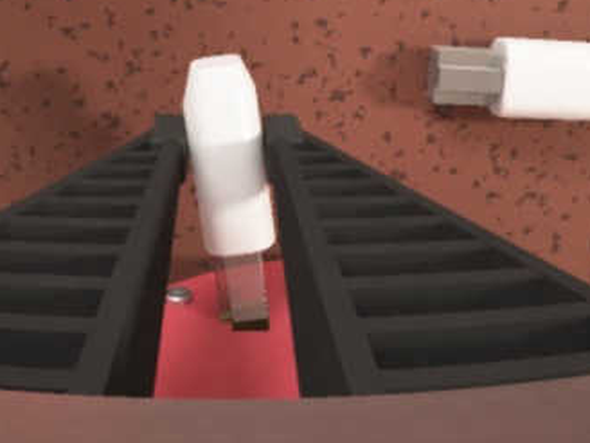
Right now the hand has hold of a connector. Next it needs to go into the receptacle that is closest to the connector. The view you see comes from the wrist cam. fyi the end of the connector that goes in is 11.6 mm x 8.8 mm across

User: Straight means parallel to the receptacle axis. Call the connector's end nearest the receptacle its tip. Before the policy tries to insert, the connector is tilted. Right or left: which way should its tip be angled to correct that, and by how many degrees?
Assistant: Left, 8 degrees

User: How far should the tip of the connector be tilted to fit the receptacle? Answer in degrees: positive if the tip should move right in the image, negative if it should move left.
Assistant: -8°

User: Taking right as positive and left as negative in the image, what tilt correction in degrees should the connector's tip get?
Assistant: -8°

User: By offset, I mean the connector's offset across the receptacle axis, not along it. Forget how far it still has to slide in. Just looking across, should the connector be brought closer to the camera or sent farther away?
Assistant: closer

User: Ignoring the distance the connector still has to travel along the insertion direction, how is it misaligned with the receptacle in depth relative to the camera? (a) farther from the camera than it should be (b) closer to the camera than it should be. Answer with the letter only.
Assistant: a
